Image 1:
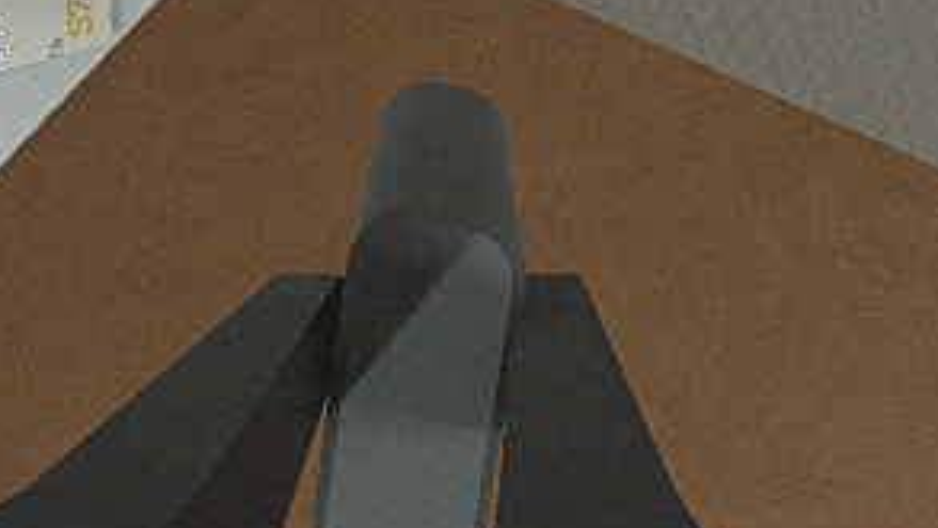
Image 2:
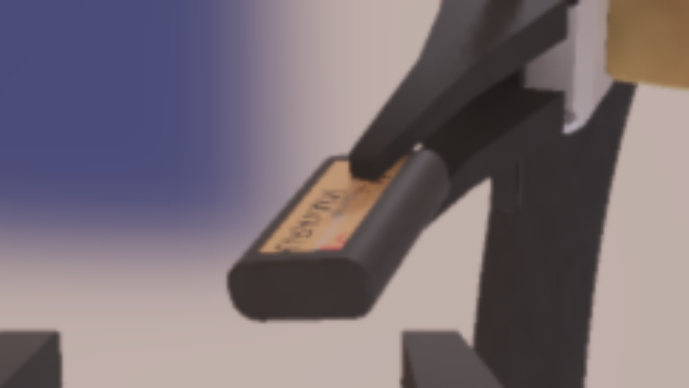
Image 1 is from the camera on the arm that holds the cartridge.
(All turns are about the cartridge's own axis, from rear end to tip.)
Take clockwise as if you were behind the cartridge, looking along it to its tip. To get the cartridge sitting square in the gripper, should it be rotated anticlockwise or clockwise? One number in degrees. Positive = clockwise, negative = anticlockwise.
-9
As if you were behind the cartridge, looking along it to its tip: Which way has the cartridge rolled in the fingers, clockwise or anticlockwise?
Clockwise
